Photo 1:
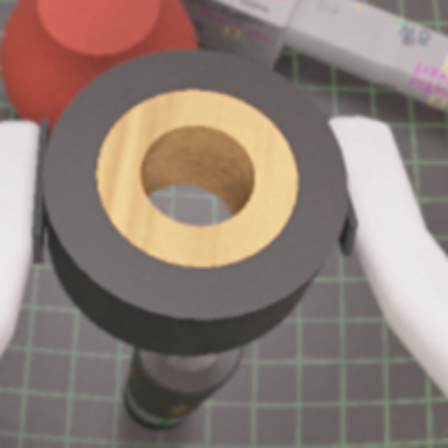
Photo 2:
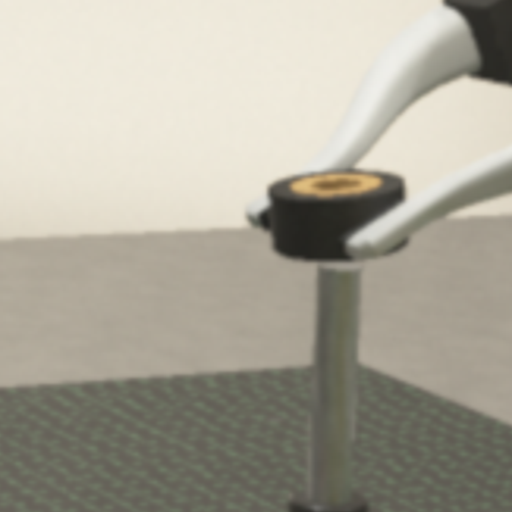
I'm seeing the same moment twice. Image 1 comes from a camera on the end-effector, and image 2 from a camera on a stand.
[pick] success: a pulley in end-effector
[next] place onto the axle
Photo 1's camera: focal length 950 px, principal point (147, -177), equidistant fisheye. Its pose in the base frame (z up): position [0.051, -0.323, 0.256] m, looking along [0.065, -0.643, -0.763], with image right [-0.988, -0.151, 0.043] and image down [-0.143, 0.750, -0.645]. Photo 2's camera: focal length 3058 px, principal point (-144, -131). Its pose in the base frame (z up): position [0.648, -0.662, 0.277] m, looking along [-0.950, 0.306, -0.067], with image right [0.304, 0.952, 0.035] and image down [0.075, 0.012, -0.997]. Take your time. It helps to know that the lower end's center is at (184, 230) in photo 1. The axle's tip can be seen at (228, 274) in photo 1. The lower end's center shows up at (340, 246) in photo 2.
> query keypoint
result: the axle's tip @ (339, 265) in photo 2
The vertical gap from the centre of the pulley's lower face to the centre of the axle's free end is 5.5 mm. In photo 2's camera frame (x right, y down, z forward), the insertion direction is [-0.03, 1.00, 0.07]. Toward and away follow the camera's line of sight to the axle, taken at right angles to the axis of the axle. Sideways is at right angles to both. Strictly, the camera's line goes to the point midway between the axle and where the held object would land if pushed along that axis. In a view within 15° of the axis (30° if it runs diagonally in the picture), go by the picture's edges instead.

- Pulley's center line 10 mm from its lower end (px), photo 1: (193, 192)
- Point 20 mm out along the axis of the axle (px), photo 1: (254, 227)
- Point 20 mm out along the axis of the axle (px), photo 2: (343, 176)
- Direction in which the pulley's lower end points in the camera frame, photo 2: [0.09, 0.99, 0.10]
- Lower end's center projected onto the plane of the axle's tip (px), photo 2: (339, 271)
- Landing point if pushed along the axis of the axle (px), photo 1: (180, 242)

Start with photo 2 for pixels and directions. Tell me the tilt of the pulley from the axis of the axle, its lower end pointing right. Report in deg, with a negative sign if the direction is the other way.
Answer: 6.8

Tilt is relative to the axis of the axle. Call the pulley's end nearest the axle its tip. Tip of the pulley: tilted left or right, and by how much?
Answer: Right by 6.8°

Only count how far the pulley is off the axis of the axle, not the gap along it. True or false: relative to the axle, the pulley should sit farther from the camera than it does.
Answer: True

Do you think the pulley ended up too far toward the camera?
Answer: Yes

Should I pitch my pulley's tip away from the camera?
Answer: No.

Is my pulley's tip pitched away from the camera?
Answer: Yes.

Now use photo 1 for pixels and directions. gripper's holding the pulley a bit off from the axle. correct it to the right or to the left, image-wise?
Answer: to the right

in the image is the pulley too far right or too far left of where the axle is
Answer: too far left

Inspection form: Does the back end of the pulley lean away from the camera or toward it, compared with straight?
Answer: The back end leans 7.4° away from the camera.

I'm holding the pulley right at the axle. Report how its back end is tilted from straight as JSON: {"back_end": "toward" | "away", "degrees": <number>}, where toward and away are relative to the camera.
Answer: {"back_end": "away", "degrees": 7.4}
